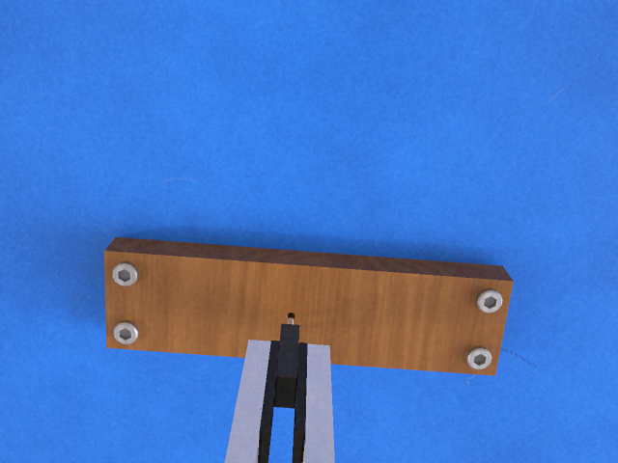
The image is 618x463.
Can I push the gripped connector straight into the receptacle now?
Yes. It's lined up and straight, so push it straight in.

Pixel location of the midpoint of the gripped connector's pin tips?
[290, 326]

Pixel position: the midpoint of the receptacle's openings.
[290, 322]

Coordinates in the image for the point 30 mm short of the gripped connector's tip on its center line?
[285, 390]

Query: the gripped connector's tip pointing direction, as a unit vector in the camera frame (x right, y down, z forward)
[0.01, -0.32, 0.95]

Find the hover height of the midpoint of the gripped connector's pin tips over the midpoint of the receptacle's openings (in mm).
2 mm

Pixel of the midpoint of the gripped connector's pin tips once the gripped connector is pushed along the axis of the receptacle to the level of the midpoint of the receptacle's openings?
[290, 322]
